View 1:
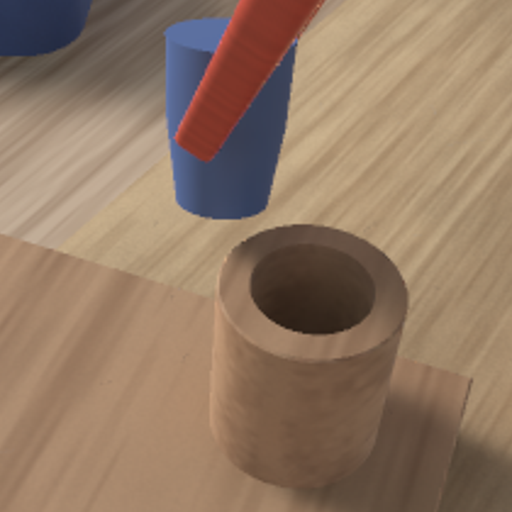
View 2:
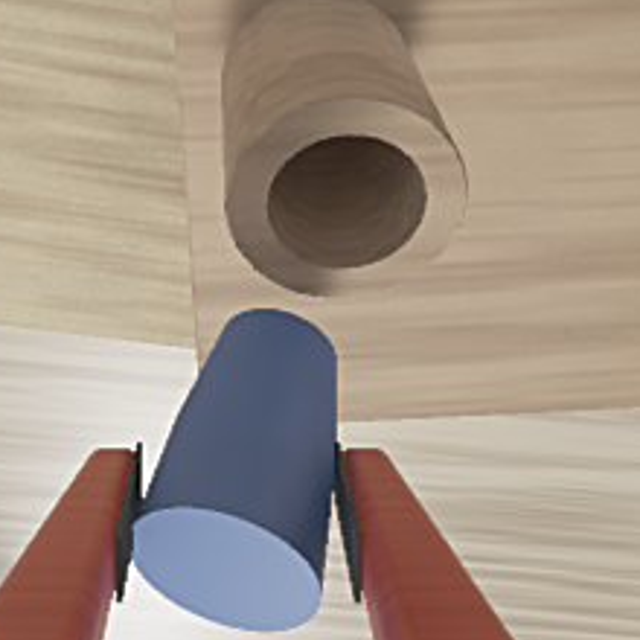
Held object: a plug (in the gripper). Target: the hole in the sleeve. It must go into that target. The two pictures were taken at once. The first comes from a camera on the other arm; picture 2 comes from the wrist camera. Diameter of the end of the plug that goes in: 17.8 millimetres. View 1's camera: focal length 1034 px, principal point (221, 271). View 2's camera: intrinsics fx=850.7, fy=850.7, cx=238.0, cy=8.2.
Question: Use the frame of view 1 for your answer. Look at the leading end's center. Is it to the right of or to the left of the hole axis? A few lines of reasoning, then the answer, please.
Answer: Leading end at (221, 200), hole at (312, 287)
Gap along the axis ≈ 4.0 mm
Pushed straight in, it lands at (220, 219)
Its miss has a component of 97.9 px to the left
Scale that way ≈ 6.59 px/mm
Offset = 97.9 / 6.59 = 14.9 mm
Answer: left

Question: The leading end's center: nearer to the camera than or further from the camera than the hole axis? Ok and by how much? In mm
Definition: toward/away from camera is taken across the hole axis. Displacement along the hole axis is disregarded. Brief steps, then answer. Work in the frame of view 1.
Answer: View 1: leading end at (221, 200), hole at (312, 287)
View 2: leading end at (278, 351), hole at (347, 204)
Let g be the gap along the axis, d the offset away from view 1's camera, and s the offset to the right in view 1
s ≈ -14.9 mm
In view 1 it looks 11.3 mm out along the axis: 0.7 g + 0.71 d + 0.05 s = 11.3
In view 2 it looks -12.2 mm across the axis (right is positive): -1.0 d - 0.05 s = -12.2
Solving: g = 4.1 mm, d = 12.9 mm
Answer: further, 12.9 mm

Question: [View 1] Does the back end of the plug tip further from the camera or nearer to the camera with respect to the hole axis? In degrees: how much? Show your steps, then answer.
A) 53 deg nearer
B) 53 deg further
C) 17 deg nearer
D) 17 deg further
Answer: If it were straight, the plug would be seen about 49° from end-on
It's seen about 66° from end-on
Its back end leans 66 - 49 = 17° further from the camera, so its leading end points nearer to the camera
Answer: D
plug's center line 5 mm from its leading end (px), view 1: (223, 169)
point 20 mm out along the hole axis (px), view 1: (328, 183)
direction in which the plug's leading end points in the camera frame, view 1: [-0.05, 0.88, 0.47]
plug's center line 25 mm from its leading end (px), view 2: (223, 565)
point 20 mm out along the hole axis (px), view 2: (378, 331)
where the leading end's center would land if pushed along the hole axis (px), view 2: (275, 327)
